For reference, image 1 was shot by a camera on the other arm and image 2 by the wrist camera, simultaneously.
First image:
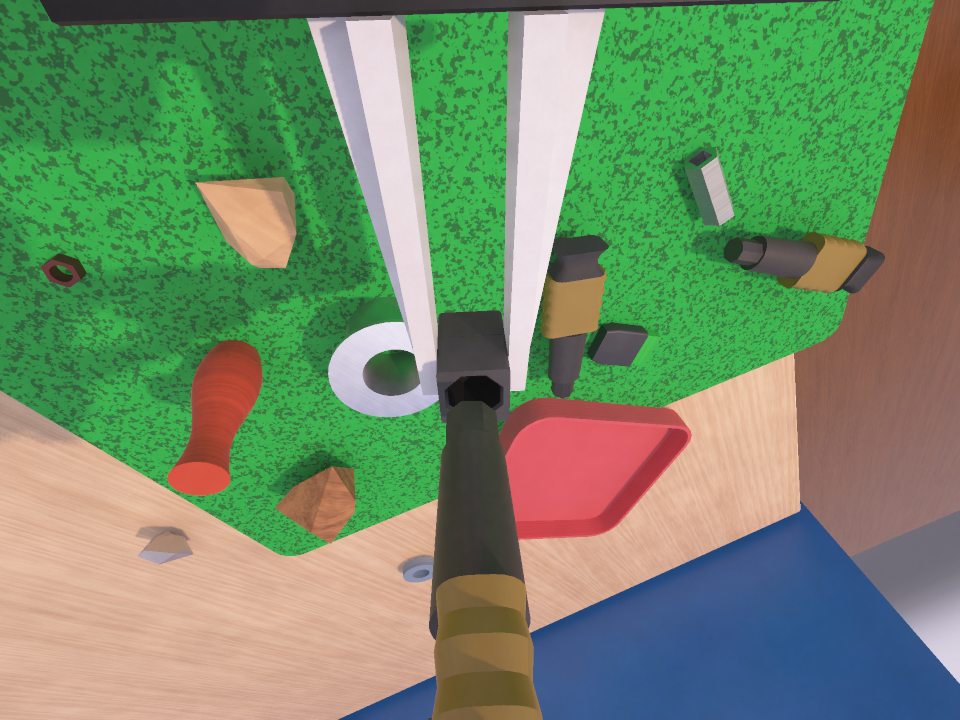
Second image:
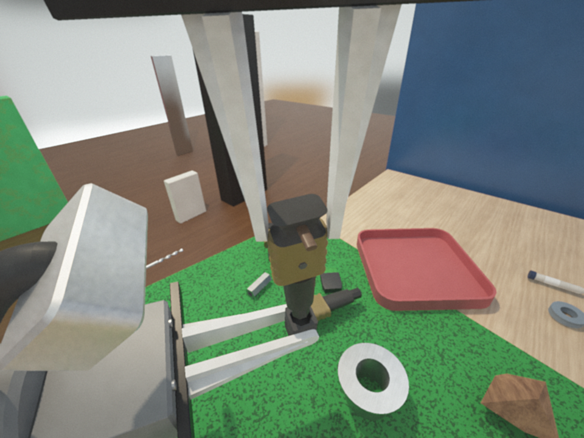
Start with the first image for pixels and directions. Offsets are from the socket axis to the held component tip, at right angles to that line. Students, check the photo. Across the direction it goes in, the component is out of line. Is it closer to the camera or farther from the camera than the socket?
Closer
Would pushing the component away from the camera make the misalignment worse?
No
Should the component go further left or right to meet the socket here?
right
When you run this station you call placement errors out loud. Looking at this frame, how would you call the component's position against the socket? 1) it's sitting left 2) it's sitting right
1
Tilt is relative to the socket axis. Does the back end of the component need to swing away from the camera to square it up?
Yes
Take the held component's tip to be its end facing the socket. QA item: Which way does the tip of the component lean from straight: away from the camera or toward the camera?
The tip leans 4° away from the camera.
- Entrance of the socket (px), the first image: [474, 397]
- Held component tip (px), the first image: [471, 418]
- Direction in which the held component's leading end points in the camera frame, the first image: [-0.04, -0.59, 0.81]
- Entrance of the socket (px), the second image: [301, 315]
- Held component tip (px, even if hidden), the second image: [300, 310]
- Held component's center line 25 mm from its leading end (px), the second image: [299, 288]
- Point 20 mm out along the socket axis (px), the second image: [302, 298]
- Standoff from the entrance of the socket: 7.9 mm
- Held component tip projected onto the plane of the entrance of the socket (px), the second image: [299, 317]
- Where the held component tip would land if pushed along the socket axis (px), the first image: [470, 393]
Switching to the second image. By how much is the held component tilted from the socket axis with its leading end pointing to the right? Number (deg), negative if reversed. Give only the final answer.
3
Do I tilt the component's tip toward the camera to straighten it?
Yes.
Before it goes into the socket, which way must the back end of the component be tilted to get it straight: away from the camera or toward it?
The back end must be tilted 2° away from the camera.
